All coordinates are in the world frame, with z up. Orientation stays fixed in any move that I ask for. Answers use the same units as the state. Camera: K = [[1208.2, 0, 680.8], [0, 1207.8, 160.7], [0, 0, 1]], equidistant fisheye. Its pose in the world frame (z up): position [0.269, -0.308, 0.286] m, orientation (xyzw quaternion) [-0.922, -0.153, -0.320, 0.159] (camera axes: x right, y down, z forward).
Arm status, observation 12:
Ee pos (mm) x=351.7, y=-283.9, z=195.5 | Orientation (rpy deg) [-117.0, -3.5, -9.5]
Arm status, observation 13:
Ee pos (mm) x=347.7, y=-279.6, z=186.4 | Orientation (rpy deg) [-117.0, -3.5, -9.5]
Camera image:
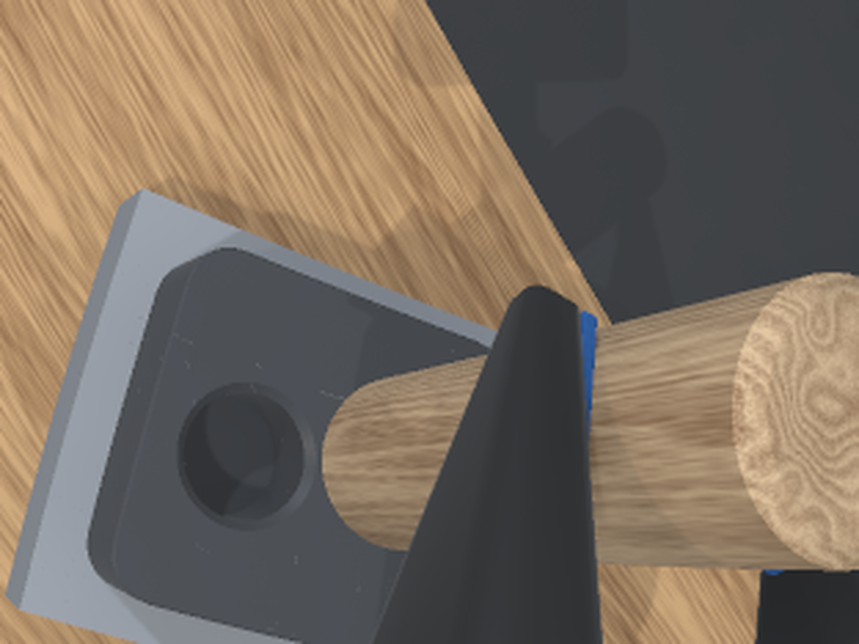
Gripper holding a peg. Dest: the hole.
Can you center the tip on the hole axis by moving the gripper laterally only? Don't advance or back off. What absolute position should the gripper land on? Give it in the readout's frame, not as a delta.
x=347.8, y=-279.6, z=186.4

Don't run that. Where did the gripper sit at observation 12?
x=351.7, y=-283.9, z=195.5

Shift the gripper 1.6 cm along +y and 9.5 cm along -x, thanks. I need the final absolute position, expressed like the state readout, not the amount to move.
x=252.7, y=-263.6, z=186.4
